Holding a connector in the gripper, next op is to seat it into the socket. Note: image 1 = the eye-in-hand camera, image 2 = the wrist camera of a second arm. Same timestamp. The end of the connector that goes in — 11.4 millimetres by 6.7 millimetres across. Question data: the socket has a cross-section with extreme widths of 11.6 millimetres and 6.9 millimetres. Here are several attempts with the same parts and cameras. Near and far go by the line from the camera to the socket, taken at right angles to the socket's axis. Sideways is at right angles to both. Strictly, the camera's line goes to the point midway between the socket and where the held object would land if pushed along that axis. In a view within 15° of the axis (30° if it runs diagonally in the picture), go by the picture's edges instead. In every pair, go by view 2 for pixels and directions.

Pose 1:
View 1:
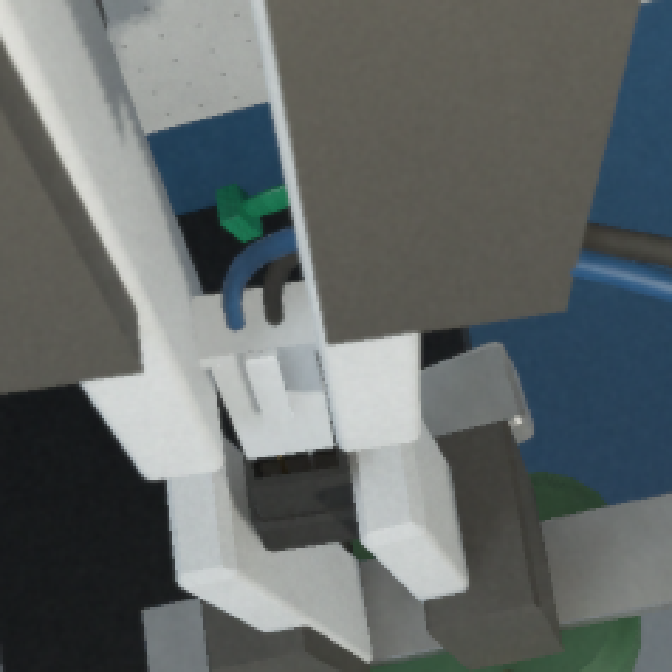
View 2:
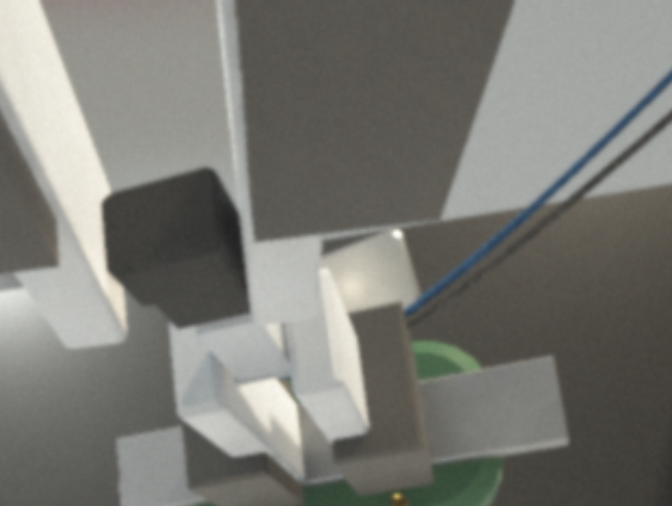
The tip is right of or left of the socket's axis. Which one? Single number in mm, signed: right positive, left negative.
0.0
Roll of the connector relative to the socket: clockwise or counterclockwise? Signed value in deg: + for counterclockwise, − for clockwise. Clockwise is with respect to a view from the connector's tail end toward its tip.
0

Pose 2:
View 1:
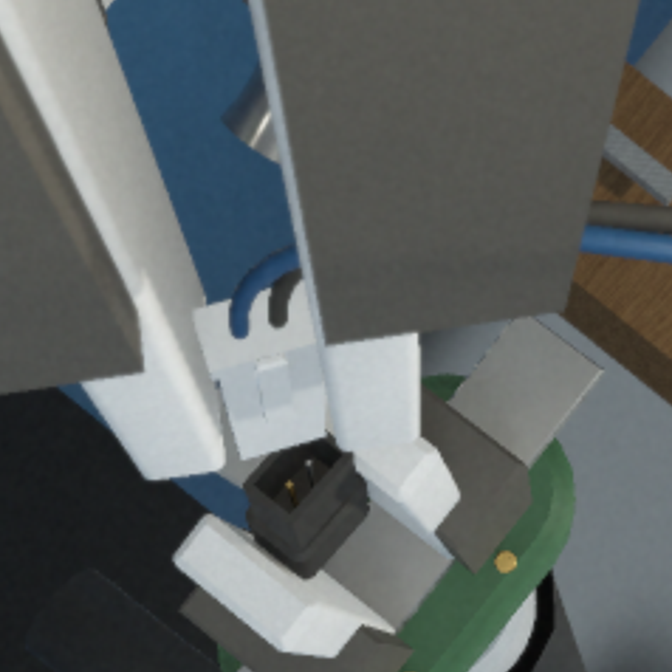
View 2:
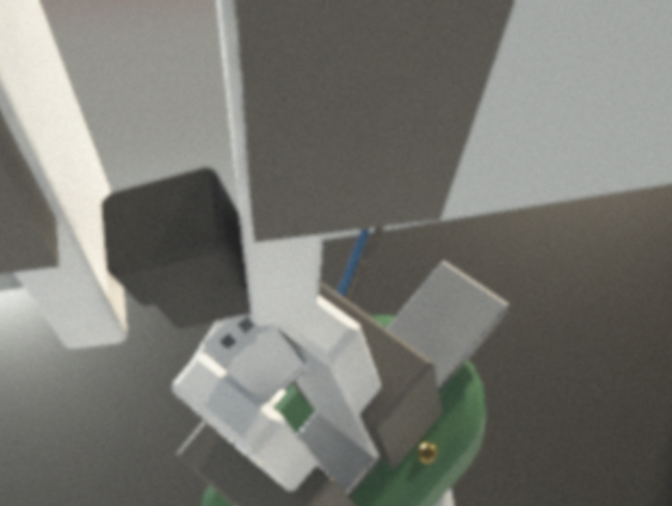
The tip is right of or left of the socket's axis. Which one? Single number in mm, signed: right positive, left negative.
+0.2
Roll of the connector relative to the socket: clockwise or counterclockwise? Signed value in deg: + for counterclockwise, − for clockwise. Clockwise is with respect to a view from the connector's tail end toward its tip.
-32

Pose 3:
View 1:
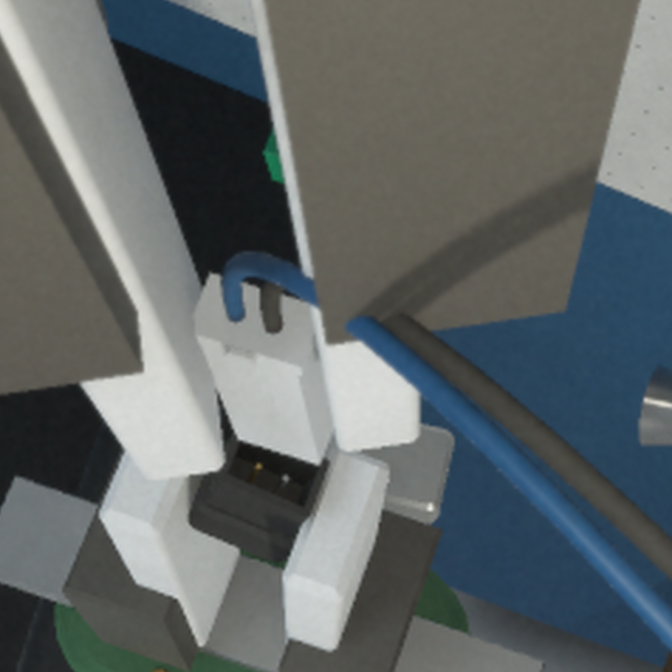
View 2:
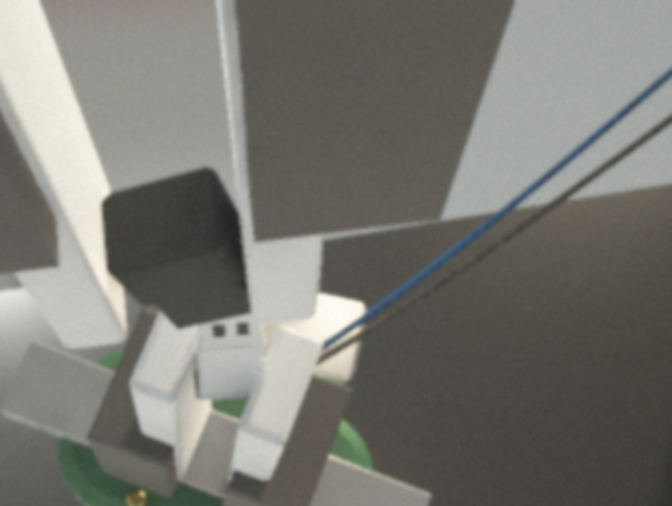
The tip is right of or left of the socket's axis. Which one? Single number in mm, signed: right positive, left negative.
-0.8
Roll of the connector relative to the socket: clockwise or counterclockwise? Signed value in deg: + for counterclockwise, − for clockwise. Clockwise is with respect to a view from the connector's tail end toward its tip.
0

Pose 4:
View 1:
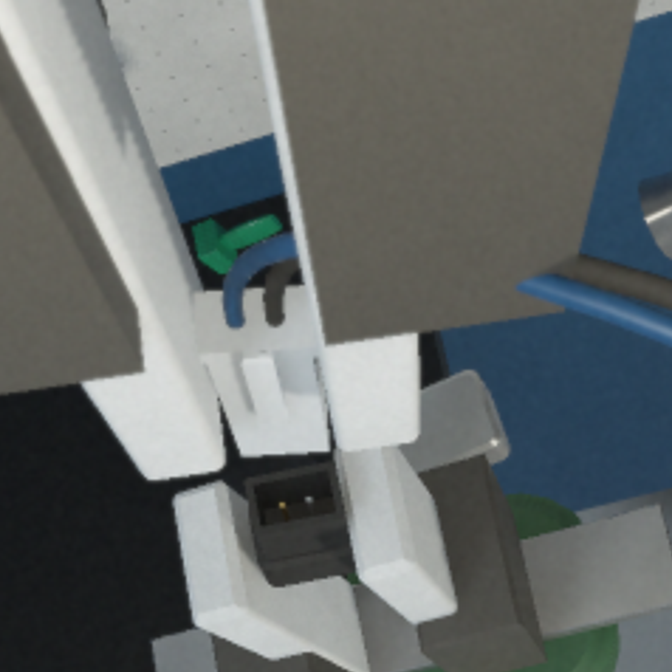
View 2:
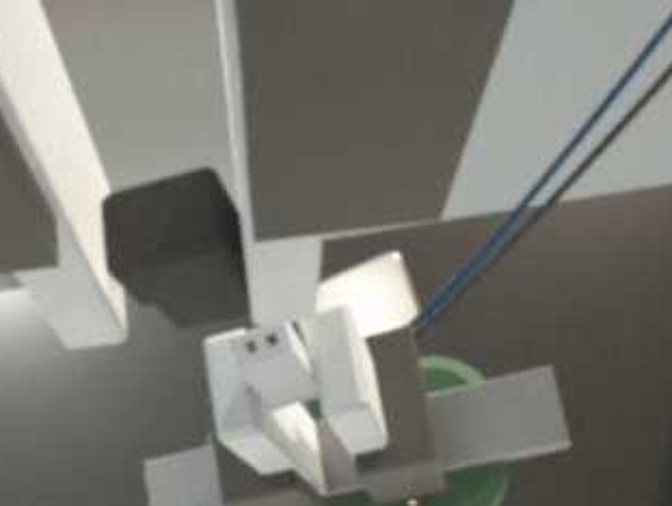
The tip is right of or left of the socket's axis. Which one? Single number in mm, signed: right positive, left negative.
+1.6
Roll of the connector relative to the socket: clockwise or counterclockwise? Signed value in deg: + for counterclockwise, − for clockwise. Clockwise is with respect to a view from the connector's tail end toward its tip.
-8

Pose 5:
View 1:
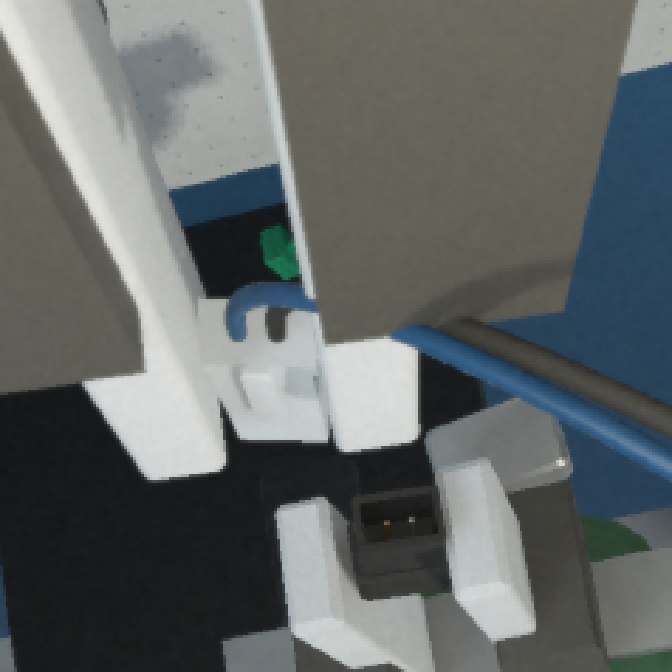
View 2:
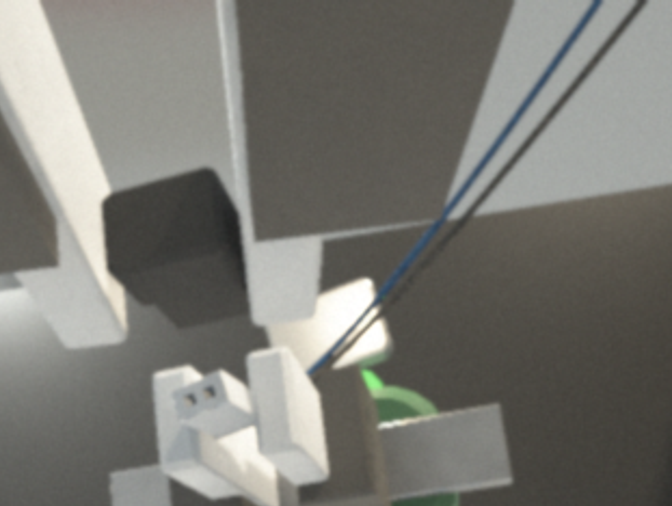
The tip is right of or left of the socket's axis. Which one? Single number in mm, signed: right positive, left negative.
-14.2
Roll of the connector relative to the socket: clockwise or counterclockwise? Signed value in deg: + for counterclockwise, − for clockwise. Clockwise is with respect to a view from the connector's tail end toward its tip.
-10

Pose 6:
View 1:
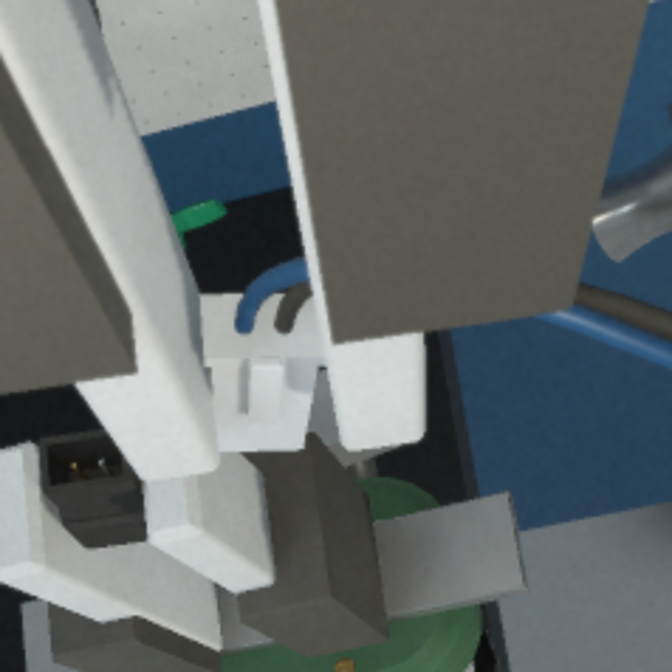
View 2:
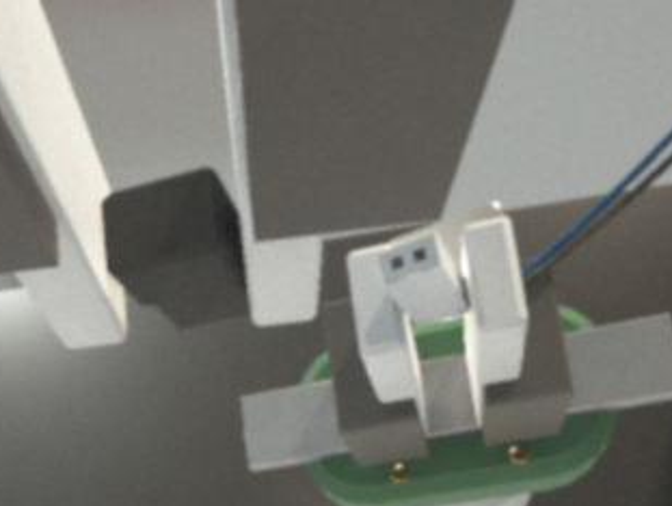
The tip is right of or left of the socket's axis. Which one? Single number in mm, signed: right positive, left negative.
+32.1
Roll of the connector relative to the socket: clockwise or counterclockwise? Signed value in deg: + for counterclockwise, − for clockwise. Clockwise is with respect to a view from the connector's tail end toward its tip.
-3
